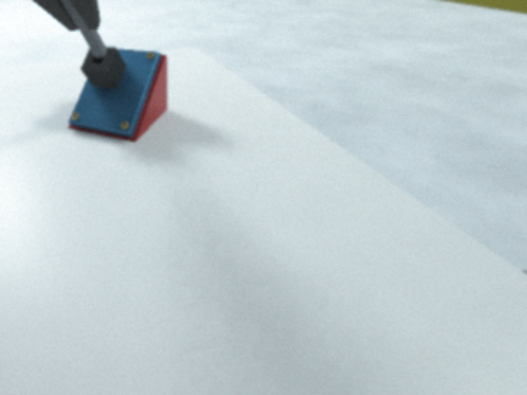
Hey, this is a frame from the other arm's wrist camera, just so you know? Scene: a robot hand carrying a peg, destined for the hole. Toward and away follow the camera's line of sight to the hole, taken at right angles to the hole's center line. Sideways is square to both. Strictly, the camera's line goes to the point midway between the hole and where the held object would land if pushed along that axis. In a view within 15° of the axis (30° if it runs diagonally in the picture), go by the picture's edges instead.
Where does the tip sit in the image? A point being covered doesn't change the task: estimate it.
(100, 52)
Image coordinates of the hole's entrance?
(98, 58)
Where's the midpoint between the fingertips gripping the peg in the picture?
(85, 27)
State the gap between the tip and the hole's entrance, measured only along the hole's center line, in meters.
0.0114 m
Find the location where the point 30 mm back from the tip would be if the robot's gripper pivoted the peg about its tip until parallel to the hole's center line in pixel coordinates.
(83, 24)
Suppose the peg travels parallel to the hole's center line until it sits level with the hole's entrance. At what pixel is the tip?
(106, 61)
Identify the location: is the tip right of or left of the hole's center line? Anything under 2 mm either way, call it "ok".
Right
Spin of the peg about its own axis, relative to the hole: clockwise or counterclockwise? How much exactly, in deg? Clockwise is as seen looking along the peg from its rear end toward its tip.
Hard to tell from this view: probably between 14° clockwise and 38° counterclockwise. A closer look or another angle would help.
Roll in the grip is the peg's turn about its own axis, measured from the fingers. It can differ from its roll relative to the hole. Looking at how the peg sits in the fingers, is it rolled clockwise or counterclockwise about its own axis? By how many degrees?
Unclear from this view: somewhere between 25° clockwise and 26° counterclockwise. A closer look or another angle would help.
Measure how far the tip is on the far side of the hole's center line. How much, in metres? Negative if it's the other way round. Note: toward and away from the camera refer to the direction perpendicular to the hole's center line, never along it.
-0.0076
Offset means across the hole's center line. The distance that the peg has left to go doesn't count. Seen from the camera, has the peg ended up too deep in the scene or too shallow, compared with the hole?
Too shallow
